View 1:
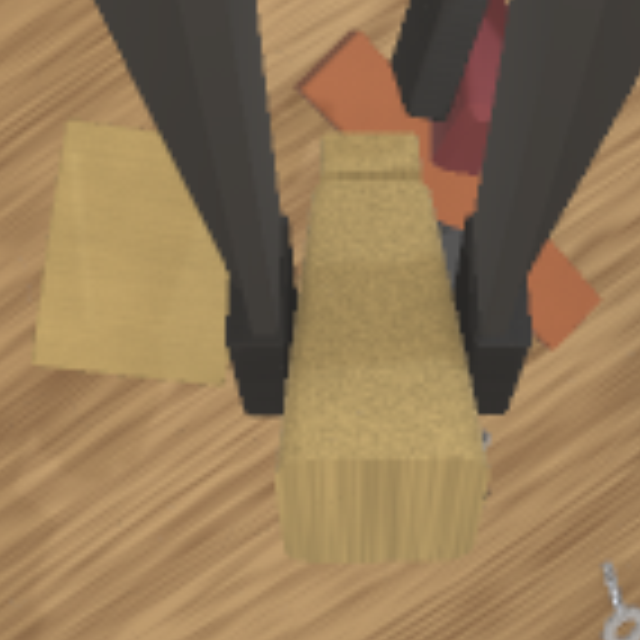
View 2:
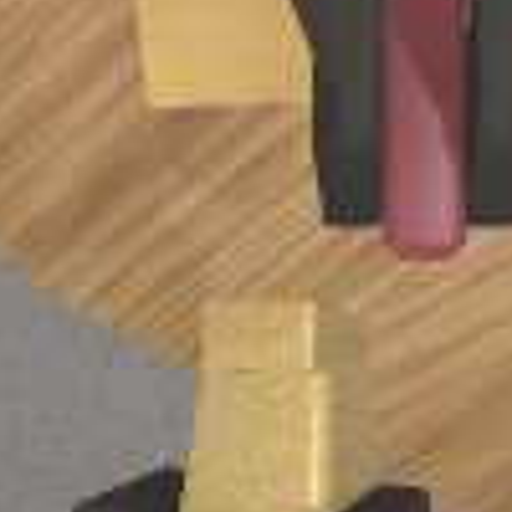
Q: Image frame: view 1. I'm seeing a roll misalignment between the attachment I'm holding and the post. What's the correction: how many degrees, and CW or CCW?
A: 16° CW
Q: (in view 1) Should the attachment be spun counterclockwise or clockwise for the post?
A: Clockwise
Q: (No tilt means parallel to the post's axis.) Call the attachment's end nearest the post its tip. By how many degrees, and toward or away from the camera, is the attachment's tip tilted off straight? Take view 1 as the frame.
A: 12 degrees, away from the camera.
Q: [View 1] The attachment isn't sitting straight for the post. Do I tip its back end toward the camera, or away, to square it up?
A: Away
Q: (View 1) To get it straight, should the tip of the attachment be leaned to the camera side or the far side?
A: Lean it 12° to the camera side.
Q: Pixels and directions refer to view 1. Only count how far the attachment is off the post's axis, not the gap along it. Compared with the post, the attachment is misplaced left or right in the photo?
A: Left
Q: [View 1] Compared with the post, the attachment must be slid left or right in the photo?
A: Right
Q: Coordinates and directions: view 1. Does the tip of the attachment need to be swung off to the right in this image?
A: Yes.
